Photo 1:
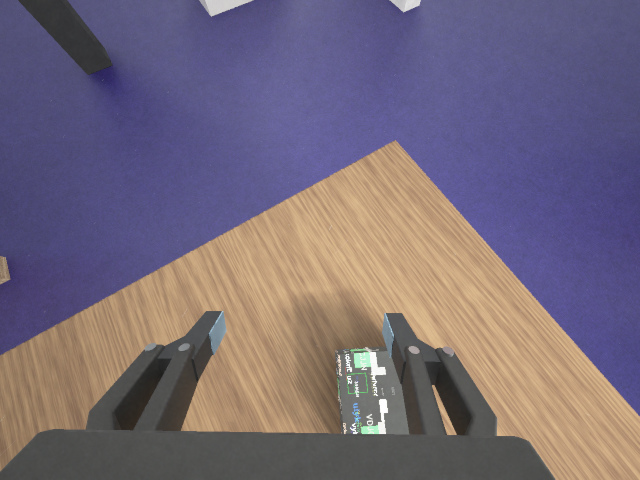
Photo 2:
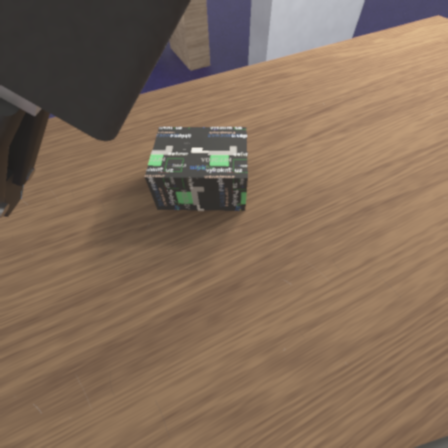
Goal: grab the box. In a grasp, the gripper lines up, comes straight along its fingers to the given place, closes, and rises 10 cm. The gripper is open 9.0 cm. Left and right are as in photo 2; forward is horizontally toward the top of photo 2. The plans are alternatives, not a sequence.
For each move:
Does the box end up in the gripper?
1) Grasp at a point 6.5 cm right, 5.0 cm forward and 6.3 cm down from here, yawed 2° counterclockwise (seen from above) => Yes.
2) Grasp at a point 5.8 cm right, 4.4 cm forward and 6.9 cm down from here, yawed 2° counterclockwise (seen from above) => Yes.
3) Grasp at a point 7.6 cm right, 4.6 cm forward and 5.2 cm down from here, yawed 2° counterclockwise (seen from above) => No.
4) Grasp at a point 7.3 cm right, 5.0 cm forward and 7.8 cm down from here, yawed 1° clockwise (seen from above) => Yes.
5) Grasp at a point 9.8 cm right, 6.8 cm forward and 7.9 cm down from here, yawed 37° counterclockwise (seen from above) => No.
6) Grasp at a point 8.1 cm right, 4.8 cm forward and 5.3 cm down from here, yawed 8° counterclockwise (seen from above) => No.
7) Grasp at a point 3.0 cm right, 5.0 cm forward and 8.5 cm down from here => Yes.
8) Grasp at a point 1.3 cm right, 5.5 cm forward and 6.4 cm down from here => No.
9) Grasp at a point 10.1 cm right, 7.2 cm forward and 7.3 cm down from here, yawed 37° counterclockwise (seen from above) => No.
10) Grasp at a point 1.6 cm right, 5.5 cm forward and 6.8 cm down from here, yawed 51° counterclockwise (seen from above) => No.
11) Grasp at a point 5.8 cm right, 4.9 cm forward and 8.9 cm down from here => Yes.
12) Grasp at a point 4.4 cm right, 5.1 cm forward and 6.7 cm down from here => Yes.
